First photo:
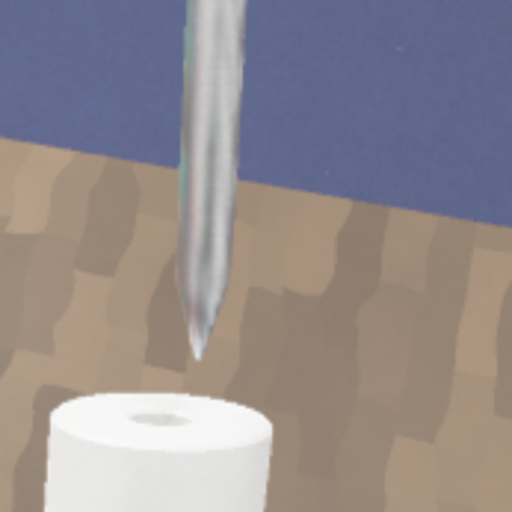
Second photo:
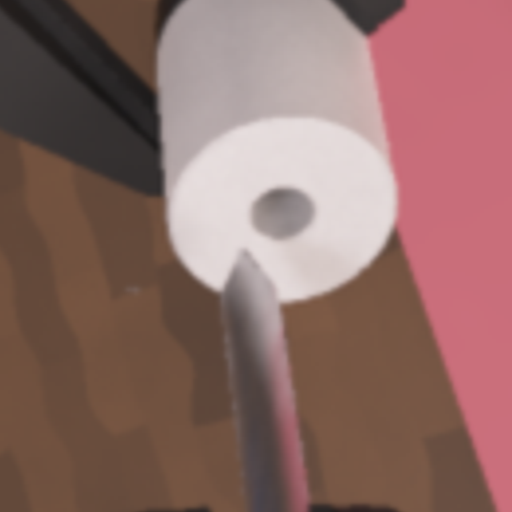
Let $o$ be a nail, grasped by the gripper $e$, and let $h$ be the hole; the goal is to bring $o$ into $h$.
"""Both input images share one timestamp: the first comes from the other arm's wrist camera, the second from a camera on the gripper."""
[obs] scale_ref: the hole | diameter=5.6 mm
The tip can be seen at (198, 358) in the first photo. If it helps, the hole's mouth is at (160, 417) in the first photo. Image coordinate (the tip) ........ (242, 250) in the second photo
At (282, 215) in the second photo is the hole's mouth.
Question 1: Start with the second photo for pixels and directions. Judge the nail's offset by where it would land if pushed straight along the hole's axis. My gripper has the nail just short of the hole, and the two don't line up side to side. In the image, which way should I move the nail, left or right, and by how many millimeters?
Right, 3.7 mm
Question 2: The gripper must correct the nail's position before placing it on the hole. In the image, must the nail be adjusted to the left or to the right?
To the right
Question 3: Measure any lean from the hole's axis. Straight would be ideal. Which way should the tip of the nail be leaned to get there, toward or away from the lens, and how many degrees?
Toward the lens, 5°
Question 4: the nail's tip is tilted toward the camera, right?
no
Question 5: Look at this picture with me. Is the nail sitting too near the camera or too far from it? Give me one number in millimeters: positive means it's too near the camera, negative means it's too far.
+1.6 mm
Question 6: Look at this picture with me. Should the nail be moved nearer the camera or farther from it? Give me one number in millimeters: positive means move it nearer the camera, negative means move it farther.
-1.6 mm
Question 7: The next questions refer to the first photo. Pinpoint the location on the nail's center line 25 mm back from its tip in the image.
(213, 58)
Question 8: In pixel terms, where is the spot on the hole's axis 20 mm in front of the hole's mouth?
(181, 191)
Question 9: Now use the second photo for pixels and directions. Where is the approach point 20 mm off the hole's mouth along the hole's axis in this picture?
(301, 362)
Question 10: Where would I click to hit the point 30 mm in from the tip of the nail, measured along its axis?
(271, 463)
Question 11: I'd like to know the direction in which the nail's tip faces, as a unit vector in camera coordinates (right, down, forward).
[0.06, -0.65, 0.76]
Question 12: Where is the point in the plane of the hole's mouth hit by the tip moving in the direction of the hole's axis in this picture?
(238, 207)
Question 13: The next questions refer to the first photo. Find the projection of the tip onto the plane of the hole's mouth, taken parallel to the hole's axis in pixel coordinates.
(192, 427)
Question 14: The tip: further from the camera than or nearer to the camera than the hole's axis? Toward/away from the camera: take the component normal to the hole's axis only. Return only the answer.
nearer
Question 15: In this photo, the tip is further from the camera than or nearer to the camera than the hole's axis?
nearer
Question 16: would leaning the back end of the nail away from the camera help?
yes
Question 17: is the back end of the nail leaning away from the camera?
no
